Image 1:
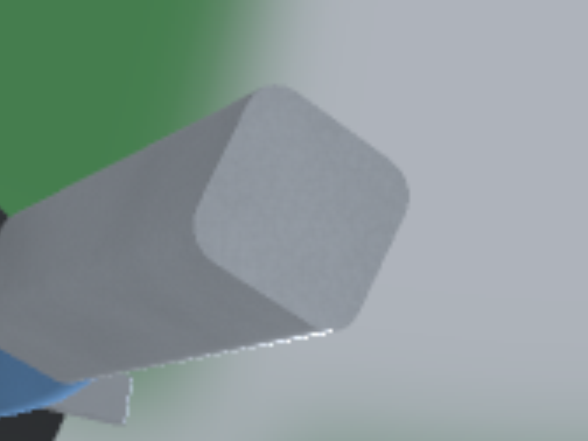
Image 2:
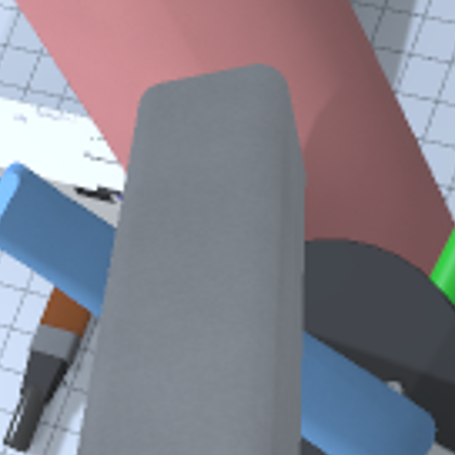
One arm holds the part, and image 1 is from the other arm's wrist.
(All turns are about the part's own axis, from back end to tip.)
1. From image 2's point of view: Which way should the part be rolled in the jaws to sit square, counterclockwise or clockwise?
Clockwise
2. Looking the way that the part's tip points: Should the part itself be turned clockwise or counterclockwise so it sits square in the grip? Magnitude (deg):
Clockwise, 17°
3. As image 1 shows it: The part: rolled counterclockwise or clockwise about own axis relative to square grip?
Clockwise
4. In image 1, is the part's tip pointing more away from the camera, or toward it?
Toward
